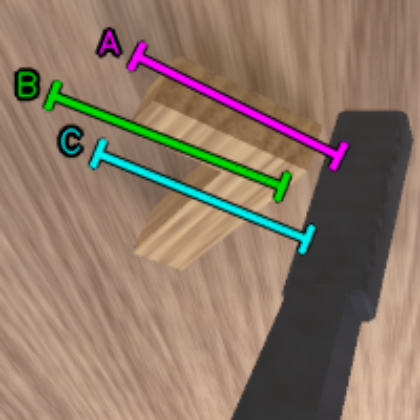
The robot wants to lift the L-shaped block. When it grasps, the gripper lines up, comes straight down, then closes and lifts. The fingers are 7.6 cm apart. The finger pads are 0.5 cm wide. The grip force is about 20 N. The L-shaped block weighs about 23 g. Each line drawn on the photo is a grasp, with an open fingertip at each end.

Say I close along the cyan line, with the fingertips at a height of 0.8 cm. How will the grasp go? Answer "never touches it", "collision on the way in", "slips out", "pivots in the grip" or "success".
success
